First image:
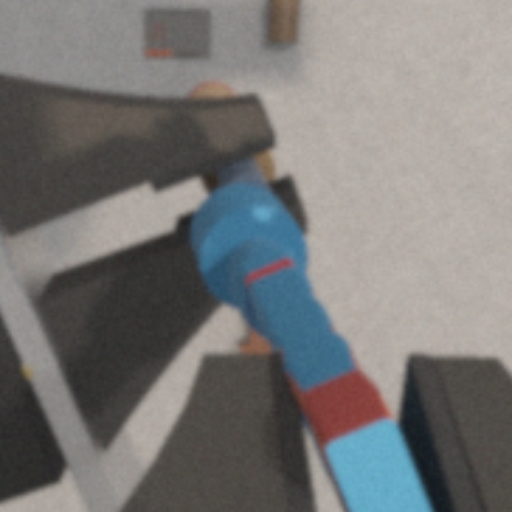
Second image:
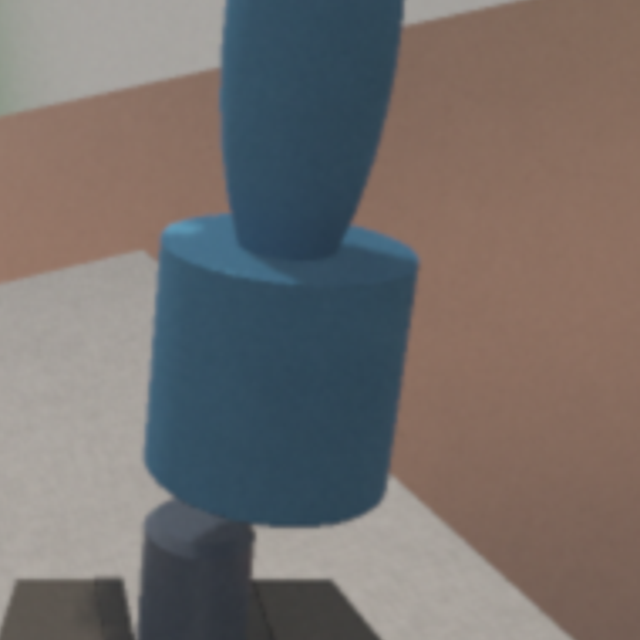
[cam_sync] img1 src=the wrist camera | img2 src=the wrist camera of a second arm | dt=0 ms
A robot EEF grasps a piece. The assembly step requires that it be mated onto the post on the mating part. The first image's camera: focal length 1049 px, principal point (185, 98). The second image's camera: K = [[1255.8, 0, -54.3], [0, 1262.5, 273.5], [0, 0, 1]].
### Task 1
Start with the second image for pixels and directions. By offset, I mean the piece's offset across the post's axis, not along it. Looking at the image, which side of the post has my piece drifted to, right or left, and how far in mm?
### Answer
Right, 4 mm

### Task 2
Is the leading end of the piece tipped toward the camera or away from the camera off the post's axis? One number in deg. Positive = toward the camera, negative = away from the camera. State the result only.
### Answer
3

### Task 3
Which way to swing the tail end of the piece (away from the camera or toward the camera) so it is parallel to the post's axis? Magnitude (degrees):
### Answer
Toward, 3°

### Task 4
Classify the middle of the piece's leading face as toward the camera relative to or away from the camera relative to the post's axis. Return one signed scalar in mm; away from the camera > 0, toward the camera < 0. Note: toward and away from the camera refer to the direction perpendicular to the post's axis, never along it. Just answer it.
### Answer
-2

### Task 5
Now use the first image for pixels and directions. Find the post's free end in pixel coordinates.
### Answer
(248, 197)

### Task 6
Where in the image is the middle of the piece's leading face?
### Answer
(240, 231)

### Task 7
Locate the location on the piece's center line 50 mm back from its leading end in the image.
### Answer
(299, 343)

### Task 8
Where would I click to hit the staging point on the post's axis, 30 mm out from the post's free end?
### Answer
(268, 246)

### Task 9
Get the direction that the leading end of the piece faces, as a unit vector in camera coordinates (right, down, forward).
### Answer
[-0.09, -0.13, 0.99]

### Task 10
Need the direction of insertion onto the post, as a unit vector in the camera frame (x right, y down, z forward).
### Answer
[-0.03, -0.13, 0.99]

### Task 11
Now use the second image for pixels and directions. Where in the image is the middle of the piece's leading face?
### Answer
(262, 471)

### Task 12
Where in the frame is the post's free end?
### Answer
(200, 519)

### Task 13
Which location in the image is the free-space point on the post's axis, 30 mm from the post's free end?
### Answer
(233, 111)

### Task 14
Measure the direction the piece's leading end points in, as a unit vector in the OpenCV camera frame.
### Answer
[-0.02, 0.95, 0.31]

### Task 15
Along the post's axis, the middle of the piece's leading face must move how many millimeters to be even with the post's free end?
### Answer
6 mm

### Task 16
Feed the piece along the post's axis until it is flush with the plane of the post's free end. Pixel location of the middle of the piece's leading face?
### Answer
(254, 545)

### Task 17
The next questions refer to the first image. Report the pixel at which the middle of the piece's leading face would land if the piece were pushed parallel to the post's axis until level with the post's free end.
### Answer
(237, 222)
